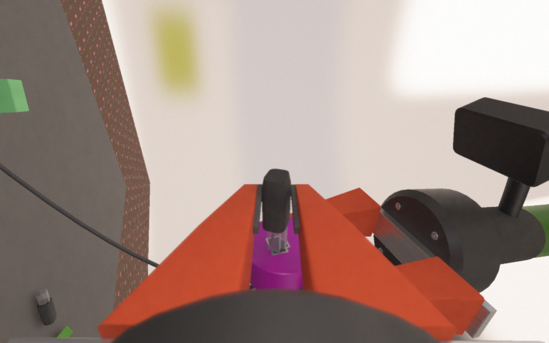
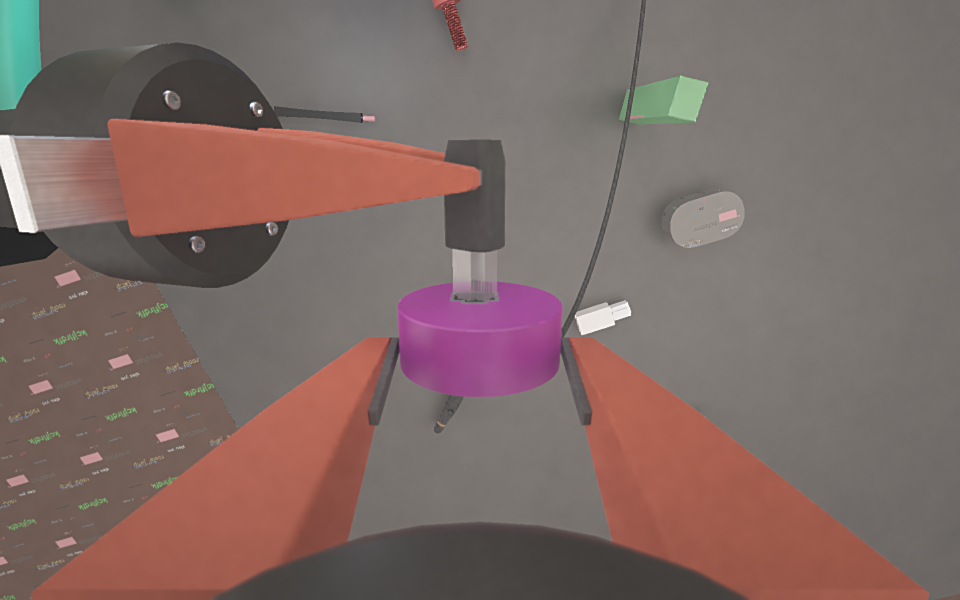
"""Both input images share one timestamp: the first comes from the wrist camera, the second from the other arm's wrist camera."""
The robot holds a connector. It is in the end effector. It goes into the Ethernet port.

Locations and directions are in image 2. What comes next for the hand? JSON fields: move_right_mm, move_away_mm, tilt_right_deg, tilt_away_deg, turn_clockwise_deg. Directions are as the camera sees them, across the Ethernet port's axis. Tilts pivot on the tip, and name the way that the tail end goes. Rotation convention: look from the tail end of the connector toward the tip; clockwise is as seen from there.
{"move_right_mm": -0.1, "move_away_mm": -0.1, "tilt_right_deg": 0, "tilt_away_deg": 0, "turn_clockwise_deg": -35}
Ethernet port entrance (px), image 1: [276, 245]
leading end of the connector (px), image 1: [276, 244]
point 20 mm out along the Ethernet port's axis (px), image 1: [276, 216]
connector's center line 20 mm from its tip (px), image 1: [276, 216]
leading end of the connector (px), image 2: [474, 296]
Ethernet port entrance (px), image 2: [474, 296]
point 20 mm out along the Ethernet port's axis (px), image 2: [474, 230]
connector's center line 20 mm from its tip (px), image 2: [474, 230]
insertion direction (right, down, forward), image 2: [0.00, 0.96, 0.29]
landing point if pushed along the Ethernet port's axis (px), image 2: [474, 296]
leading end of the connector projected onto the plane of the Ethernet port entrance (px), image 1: [276, 244]
